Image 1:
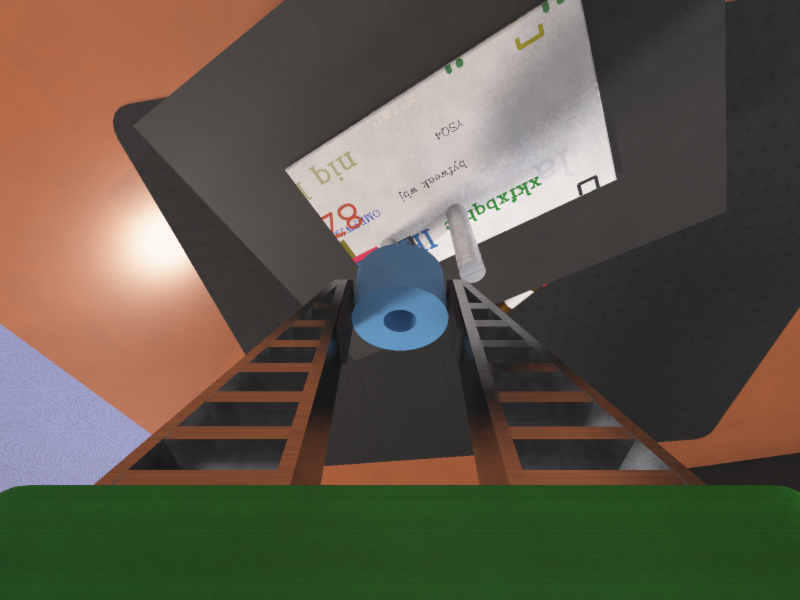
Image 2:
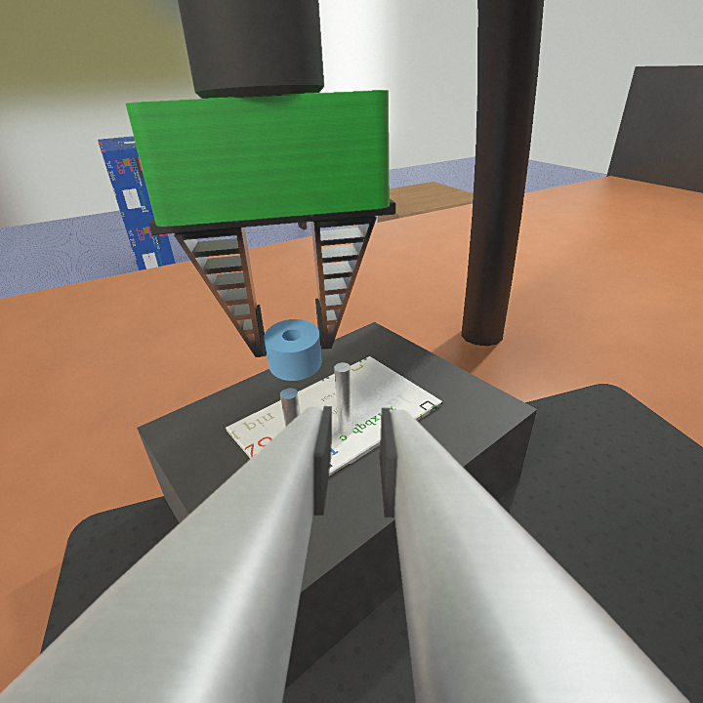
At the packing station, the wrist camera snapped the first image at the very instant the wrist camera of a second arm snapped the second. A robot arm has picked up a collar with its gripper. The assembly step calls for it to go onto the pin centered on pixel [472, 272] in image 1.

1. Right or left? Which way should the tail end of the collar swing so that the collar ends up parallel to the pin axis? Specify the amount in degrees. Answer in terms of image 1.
right, 1°

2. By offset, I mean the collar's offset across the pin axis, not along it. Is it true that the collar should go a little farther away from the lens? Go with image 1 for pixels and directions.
Yes

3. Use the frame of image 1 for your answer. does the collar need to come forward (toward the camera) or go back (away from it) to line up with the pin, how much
back, 6 mm

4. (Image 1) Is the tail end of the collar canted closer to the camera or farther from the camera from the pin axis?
farther

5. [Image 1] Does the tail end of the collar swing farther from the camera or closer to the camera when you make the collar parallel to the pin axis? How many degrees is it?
closer, 6°

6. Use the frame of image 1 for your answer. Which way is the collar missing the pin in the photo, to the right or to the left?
It's missing it to the left.

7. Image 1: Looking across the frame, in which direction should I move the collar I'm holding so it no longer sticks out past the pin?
To the right.
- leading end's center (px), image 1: (400, 278)
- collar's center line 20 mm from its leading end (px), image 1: (399, 320)
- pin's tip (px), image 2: (342, 367)
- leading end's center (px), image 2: (295, 363)
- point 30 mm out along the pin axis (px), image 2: (339, 323)
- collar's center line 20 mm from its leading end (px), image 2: (291, 335)
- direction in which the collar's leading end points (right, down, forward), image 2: [0.02, 0.77, 0.64]
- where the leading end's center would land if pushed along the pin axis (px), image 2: (296, 371)
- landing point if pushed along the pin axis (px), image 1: (400, 268)
